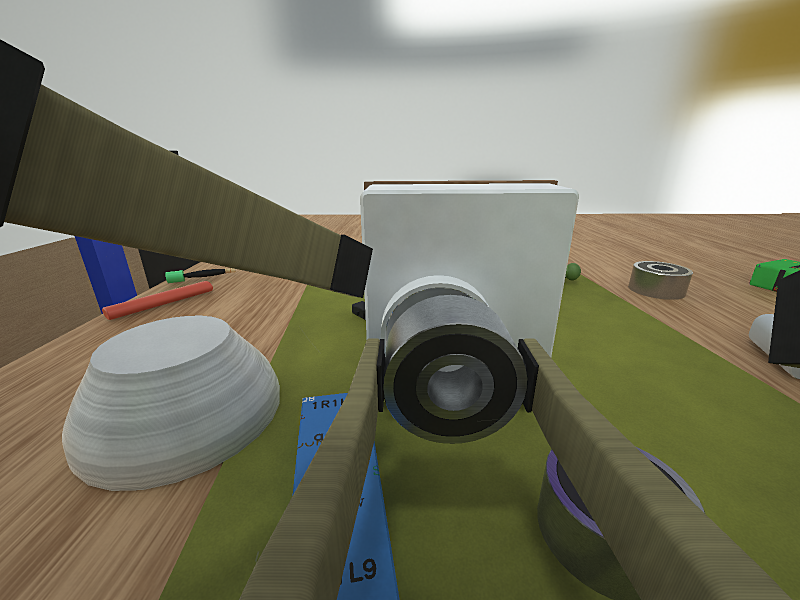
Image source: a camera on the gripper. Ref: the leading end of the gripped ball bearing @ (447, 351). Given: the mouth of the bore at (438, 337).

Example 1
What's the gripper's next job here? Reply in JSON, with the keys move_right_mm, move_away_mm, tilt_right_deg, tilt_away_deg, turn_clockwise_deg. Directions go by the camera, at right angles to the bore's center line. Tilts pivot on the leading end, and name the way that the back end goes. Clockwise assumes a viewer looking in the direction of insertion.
{"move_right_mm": -2.3, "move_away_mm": 6.3, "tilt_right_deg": 0, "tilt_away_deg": 0, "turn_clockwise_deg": 0}
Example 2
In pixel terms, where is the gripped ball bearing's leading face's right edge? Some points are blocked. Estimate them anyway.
(509, 341)
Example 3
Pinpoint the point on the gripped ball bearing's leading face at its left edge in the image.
(387, 362)
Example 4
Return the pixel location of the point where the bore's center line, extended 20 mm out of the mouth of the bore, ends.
(443, 364)
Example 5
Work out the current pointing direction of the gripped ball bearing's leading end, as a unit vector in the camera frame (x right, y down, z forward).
[0.02, -0.38, 0.92]
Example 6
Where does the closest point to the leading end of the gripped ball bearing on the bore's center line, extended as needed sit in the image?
(443, 368)
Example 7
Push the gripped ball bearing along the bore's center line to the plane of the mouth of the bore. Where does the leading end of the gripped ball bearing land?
(441, 322)
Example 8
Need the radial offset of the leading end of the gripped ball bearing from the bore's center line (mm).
6.7
